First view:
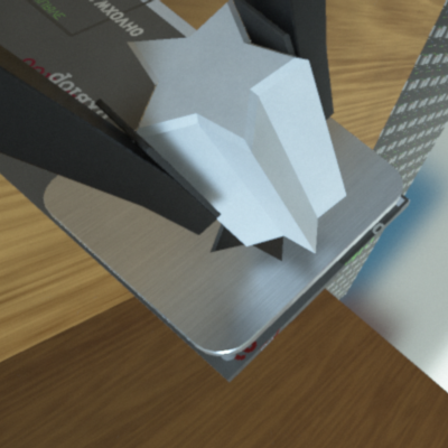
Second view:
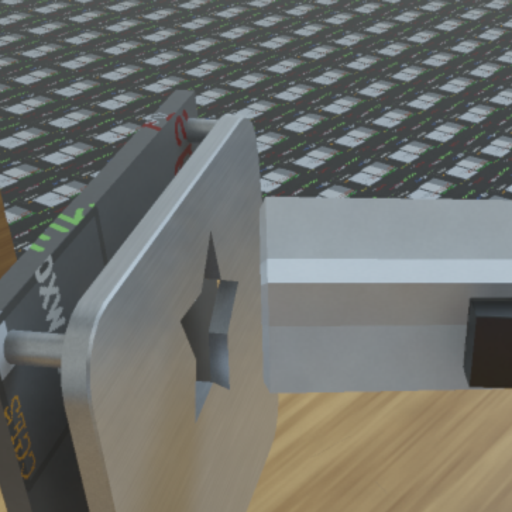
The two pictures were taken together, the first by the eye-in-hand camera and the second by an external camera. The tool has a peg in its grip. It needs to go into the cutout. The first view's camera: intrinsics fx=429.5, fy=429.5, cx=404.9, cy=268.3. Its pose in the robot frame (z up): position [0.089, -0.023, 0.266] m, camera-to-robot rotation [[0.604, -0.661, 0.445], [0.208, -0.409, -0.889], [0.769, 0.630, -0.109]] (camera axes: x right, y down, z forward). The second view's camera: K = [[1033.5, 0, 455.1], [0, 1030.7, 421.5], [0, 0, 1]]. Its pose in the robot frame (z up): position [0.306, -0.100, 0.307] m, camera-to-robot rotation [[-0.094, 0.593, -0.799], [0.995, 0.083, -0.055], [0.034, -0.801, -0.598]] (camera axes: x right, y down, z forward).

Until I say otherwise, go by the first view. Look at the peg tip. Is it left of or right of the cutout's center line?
right

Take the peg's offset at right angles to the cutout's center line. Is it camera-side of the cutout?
Yes.

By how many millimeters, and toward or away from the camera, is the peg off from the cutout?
5.1 mm toward the camera.

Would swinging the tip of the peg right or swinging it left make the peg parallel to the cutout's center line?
left

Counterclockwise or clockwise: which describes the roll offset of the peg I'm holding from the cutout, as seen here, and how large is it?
Clockwise, 3°.

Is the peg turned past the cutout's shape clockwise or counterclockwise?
clockwise

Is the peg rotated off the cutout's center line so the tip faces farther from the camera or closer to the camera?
farther

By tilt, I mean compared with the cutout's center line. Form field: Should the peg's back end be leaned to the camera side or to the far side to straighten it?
The back end should be leaned 7° to the far side.

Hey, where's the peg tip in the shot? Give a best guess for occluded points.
[290, 207]

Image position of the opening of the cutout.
[255, 216]

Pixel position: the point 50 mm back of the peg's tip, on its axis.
[234, 114]

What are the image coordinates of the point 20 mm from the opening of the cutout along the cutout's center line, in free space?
[248, 183]

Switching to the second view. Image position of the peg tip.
[261, 299]

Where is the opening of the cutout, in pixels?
[212, 329]

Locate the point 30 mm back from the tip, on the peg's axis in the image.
[421, 299]

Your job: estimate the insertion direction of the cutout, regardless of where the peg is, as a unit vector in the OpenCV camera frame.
[-0.99, -0.08, 0.06]

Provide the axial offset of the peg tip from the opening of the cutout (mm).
12.3 mm

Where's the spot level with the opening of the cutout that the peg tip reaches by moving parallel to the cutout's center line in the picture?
[196, 294]

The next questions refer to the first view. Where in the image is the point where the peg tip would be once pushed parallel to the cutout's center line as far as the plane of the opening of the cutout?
[291, 225]

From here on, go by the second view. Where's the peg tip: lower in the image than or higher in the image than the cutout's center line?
higher

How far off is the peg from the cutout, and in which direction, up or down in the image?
6.5 mm up
